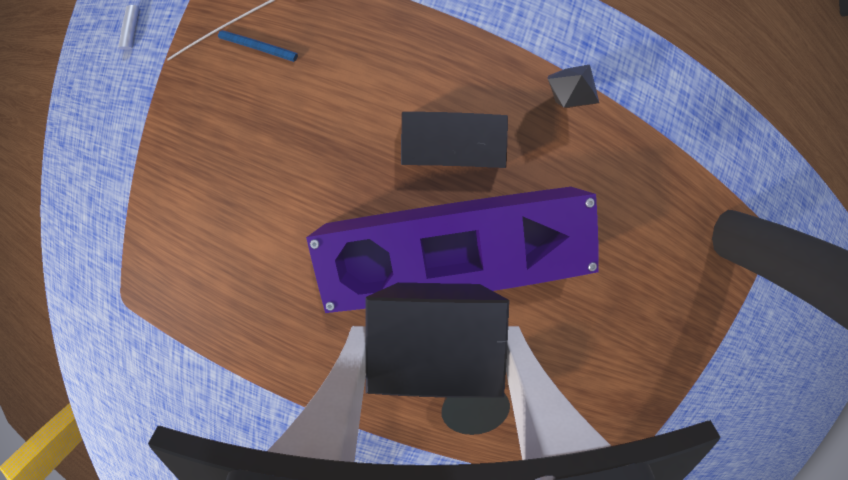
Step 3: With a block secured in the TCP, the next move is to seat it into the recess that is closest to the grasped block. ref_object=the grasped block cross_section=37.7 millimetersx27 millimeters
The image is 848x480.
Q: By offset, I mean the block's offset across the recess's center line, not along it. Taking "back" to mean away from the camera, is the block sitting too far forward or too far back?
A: too far back
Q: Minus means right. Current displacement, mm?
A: 11.3 mm
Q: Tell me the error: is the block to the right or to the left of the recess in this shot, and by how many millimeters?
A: To the left, 11.3 millimeters
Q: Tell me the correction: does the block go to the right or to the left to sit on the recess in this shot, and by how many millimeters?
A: To the right, 11.3 millimeters
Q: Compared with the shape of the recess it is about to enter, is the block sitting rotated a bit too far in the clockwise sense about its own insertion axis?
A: Yes
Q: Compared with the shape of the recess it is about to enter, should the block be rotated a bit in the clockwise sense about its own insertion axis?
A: No
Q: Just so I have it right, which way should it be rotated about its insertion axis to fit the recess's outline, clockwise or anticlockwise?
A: Anticlockwise
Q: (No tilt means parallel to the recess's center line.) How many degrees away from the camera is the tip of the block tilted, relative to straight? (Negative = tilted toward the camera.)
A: 18°
